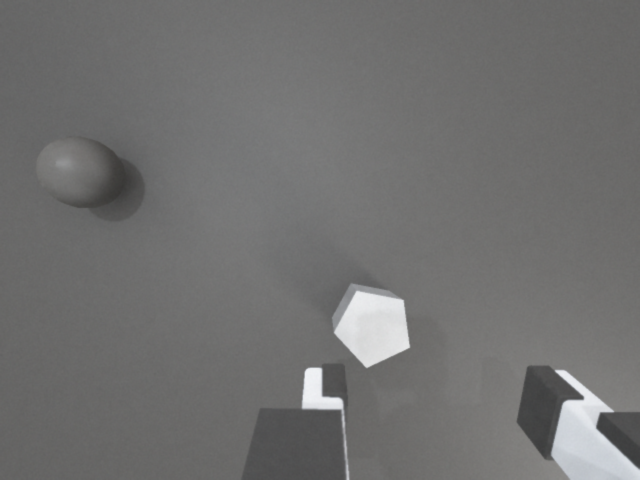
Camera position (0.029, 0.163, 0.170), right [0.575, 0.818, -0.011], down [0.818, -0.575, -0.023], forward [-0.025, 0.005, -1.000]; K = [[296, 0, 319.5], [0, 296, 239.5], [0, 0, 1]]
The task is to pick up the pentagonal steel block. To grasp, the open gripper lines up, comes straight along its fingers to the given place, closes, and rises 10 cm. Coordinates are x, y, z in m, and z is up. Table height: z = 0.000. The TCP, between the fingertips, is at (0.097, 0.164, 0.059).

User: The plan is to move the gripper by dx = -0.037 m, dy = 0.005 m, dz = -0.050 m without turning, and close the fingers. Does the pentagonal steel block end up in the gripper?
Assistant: Yes.

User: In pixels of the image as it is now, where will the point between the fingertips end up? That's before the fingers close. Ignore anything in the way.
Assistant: (365, 285)

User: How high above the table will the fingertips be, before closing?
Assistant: 0.010 m
